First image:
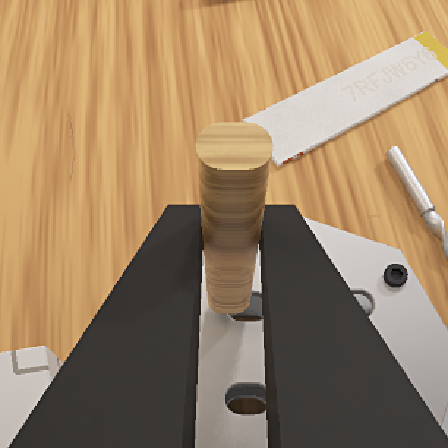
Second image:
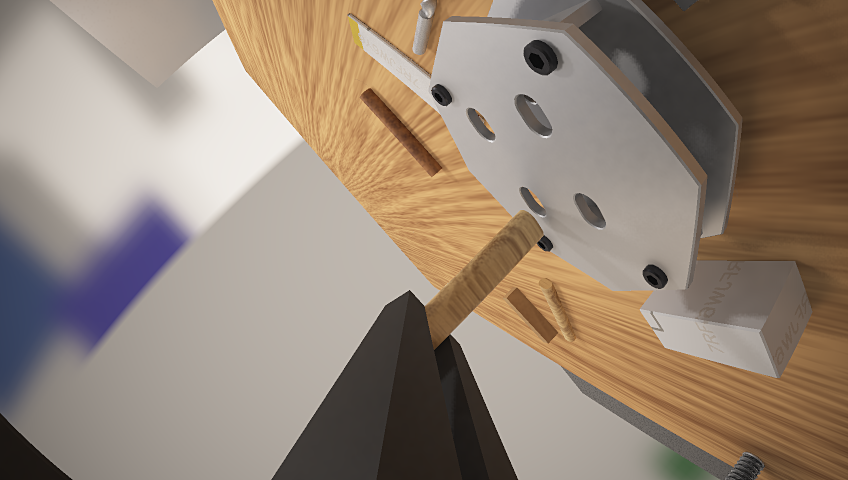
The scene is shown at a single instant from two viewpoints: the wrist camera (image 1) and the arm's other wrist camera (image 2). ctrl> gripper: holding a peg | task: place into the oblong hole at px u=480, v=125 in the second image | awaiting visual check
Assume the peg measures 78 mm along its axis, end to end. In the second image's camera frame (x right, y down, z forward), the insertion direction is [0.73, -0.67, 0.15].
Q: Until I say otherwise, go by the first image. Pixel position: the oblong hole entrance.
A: (353, 304)

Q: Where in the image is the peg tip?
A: (228, 299)

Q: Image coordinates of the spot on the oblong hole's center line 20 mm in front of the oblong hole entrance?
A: (368, 276)

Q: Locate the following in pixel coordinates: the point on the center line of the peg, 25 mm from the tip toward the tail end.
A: (229, 268)

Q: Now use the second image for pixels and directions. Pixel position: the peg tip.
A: (531, 223)

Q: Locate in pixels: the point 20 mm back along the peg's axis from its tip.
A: (487, 269)

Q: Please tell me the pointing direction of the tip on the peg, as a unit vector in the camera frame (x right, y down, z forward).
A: [0.71, -0.67, 0.21]

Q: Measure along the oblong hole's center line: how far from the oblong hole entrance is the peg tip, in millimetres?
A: 4.1 mm

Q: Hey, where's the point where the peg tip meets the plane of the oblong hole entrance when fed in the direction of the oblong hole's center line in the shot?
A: (539, 214)

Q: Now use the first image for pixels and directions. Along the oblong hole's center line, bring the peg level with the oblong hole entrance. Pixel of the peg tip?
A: (228, 304)

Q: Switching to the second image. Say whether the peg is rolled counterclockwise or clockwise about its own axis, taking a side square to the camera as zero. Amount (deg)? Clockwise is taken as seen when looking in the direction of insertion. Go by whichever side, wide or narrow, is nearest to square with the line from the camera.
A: 30 degrees clockwise

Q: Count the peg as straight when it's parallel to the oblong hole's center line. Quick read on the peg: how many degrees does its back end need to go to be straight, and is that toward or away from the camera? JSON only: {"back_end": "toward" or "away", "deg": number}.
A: {"back_end": "away", "deg": 4}

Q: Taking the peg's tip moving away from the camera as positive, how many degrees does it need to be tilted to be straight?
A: -4°

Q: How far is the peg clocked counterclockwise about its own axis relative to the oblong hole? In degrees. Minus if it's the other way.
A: 0

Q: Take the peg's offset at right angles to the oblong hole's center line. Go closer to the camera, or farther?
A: Closer.

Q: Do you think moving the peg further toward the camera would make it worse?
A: No

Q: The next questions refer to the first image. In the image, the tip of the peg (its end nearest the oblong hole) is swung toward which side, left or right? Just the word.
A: left

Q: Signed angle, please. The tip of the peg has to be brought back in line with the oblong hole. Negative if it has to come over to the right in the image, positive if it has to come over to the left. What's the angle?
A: -2°
